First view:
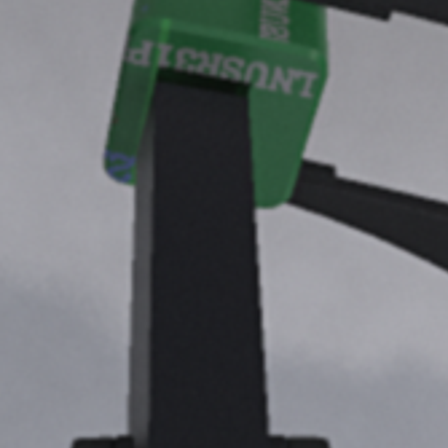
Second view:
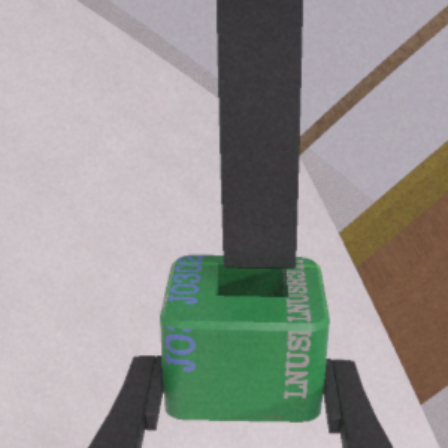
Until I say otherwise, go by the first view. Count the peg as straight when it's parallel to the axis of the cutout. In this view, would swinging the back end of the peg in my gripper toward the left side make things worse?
No
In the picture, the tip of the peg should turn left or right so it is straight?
right
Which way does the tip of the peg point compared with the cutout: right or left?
Left
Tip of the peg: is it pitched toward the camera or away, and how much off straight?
Toward, 2°
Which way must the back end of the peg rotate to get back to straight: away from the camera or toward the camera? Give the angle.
Toward the camera, 2°
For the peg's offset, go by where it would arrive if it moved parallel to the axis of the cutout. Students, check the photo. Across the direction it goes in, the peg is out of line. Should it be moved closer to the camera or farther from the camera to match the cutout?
Farther
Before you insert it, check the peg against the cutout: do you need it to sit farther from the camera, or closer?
Farther
